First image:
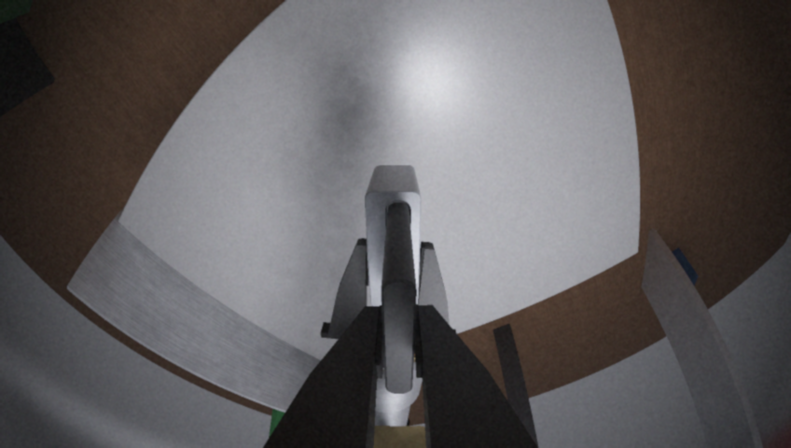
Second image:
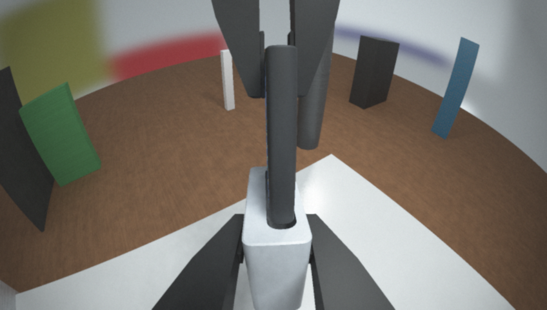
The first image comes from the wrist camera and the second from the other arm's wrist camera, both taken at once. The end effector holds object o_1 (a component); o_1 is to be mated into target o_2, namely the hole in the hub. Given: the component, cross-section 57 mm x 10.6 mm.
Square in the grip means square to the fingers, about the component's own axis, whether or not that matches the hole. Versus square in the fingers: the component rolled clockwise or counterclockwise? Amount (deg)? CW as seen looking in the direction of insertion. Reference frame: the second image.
1° clockwise
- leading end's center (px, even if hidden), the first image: (398, 252)
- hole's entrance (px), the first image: (398, 253)
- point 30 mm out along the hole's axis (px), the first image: (398, 285)
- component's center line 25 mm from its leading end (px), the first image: (398, 279)
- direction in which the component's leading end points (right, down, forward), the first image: [0.01, -0.40, 0.92]
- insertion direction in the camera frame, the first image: [0.01, -0.40, 0.92]
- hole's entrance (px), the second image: (277, 192)
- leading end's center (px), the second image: (278, 190)
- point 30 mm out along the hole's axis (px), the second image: (277, 137)
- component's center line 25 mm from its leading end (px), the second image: (277, 146)
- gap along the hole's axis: 0.6 mm
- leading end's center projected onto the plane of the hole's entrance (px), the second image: (278, 191)
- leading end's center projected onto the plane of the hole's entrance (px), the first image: (398, 252)
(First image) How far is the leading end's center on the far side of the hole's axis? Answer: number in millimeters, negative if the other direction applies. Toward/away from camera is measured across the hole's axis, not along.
-0.6
